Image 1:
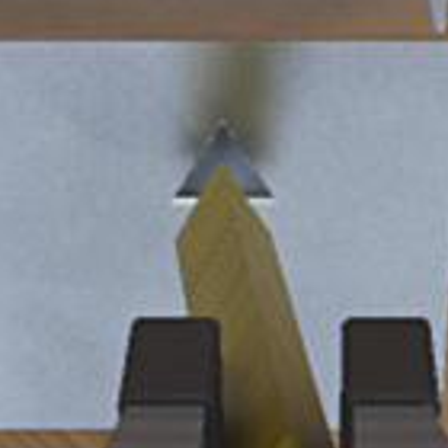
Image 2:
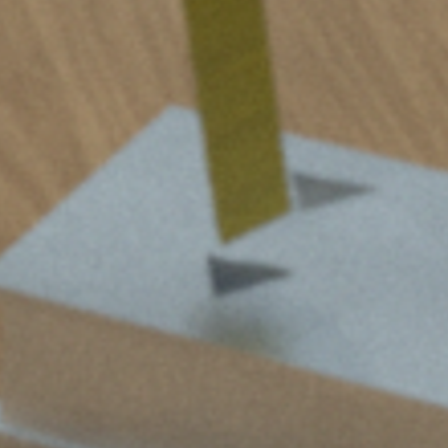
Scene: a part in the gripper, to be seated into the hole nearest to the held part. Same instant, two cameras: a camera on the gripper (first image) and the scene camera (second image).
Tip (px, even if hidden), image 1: (221, 209)
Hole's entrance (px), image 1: (223, 176)
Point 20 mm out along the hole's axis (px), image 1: (221, 260)
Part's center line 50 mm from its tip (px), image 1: (269, 405)
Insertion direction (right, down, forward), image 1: [-0.05, -0.53, 0.85]
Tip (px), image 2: (241, 222)
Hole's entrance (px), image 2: (237, 273)
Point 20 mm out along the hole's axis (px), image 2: (243, 150)
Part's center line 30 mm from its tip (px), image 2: (215, 45)
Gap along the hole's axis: 8 mm
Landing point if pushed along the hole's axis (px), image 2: (239, 273)
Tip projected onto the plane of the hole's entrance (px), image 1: (222, 176)
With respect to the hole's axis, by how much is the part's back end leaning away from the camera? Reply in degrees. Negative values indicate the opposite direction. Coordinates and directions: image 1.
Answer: -8.5
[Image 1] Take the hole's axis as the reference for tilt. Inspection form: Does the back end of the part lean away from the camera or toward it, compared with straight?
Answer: The back end leans 8.5° toward the camera.
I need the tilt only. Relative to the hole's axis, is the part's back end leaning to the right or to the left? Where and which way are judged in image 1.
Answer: Right
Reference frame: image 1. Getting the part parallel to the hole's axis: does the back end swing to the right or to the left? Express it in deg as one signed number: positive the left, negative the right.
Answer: 6.2
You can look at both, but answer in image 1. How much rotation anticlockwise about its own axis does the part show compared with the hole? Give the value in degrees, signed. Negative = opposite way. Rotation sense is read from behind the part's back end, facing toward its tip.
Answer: 0.9
